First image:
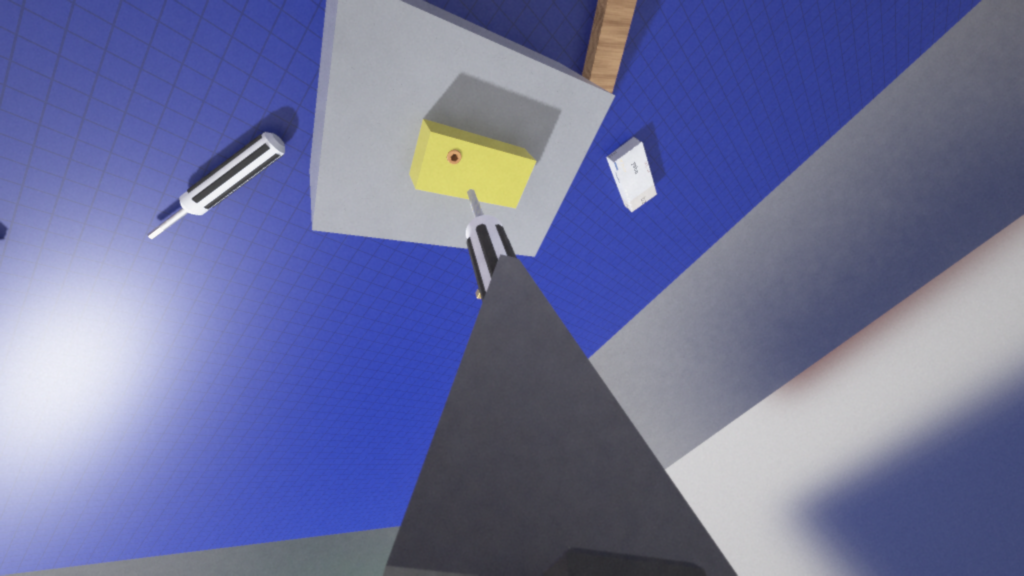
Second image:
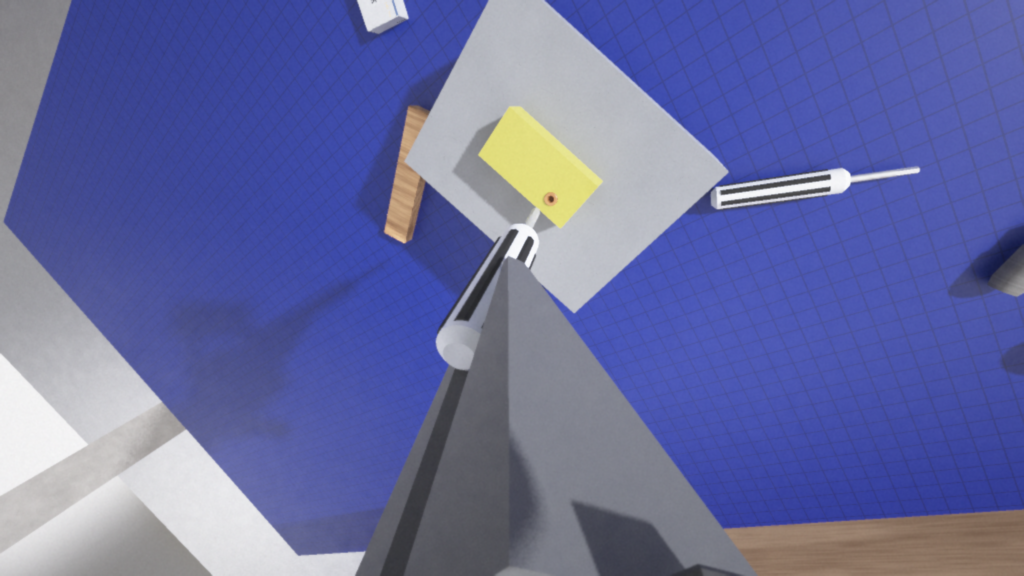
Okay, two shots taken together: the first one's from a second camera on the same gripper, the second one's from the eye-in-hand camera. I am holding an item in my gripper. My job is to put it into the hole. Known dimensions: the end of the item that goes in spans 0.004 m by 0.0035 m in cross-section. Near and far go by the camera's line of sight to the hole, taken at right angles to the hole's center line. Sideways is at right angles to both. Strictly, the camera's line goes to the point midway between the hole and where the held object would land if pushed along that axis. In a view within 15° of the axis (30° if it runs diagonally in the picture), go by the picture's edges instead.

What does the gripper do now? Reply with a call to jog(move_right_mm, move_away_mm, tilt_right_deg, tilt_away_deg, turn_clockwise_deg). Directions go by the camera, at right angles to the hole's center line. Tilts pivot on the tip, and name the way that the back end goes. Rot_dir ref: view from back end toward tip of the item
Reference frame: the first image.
jog(2.1, -0.9, 6, 7, 5)
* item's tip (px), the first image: [471, 192]
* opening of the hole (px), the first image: [454, 157]
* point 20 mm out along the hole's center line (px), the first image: [465, 175]
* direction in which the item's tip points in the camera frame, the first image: [-0.24, -0.63, 0.74]
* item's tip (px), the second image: [536, 211]
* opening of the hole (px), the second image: [550, 199]
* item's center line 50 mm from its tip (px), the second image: [511, 258]
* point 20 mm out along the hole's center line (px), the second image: [540, 207]
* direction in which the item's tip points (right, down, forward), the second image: [0.22, -0.51, 0.83]
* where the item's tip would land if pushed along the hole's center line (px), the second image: [553, 197]
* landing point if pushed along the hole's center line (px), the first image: [452, 161]
